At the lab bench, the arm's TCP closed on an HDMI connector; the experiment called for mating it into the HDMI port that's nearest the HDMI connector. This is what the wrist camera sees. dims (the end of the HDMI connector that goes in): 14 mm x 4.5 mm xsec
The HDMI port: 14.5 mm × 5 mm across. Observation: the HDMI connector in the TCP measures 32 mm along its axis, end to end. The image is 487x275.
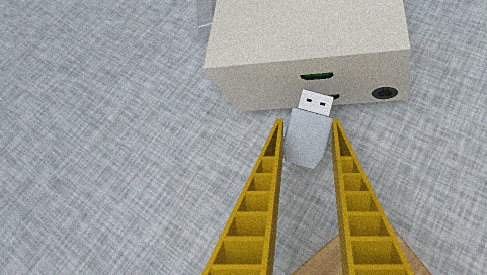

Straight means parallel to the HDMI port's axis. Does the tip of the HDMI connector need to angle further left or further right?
Further left
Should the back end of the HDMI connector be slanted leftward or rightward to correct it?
It should be slanted rightward.
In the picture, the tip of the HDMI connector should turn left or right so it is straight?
left
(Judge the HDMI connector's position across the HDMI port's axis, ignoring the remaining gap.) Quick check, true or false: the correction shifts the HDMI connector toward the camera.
True
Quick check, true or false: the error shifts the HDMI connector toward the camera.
False
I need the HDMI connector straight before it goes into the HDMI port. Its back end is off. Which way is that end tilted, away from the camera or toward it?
Away from the camera.
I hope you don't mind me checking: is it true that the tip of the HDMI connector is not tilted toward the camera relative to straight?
No
